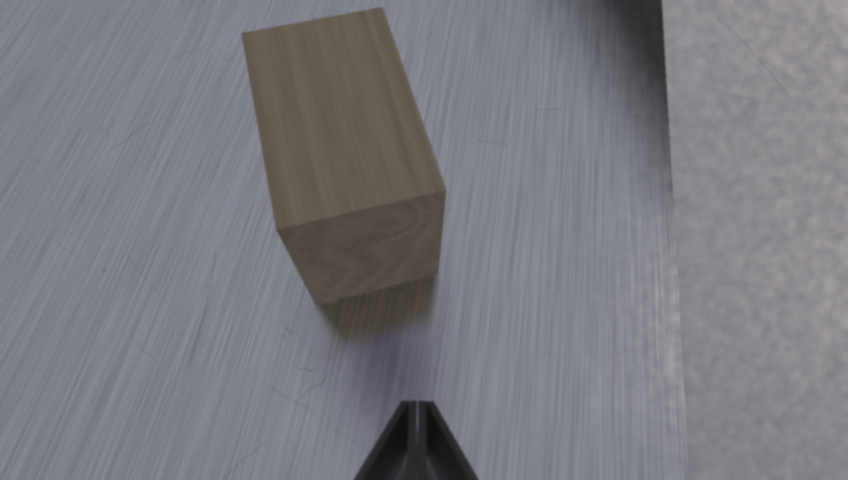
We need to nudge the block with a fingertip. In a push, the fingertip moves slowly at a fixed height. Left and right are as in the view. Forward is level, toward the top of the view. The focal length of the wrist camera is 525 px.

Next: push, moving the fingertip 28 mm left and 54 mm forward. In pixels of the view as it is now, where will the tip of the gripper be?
(303, 192)

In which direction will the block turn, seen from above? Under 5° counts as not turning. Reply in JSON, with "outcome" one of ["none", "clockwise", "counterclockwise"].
{"outcome": "clockwise"}

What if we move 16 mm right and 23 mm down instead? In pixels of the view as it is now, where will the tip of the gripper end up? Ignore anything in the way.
(484, 437)
